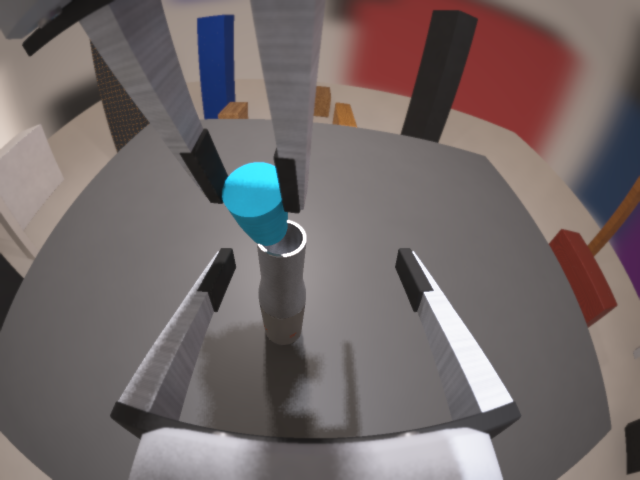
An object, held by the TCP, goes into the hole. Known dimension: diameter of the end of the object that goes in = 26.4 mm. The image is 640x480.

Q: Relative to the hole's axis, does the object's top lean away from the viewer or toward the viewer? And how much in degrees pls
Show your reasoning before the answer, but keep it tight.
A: Leading end at x=267, y=227
30 mm back along its center line: x=257, y=199
If it were straight, that would be at x=265, y=183
The difference has a component of 12.4 px toward the viewer
At about 1.32 px/mm, that's 12.4 / 1.32 = 9.4 mm
Its top leans asin(9.4 / 30) = 18° that way, so its leading end points away from the viewer
Answer: 18 degrees toward
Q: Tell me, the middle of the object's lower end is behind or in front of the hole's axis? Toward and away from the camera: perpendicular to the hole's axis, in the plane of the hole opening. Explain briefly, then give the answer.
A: Leading end at x=267, y=227, hole at x=281, y=237
Gap along the axis ≈ 13.5 mm
Pushed straight in, it lands at x=268, y=243
Its miss has a component of 5.7 px toward the viewer
Scale that way ≈ 1.25 px/mm
Offset = 5.7 / 1.25 = 4.6 mm
Answer: In front
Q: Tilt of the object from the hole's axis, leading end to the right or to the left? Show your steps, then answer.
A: Leading end at x=267, y=227
30 mm back along its center line: x=257, y=199
If it were straight, that would be at x=265, y=183
The difference has a component of 7.9 px to the left
At about 2.14 px/mm, that's 7.9 / 2.14 = 3.7 mm
Its top leans asin(3.7 / 30) = 7° that way, so its leading end points to the right
Answer: Right
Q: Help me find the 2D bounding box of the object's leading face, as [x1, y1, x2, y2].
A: [248, 210, 287, 245]
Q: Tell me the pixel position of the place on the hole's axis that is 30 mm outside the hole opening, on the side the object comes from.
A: x=281, y=198
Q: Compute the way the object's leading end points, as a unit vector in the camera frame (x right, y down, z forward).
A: [-0.01, 0.38, 0.93]
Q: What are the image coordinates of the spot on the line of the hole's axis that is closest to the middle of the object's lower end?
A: x=281, y=221
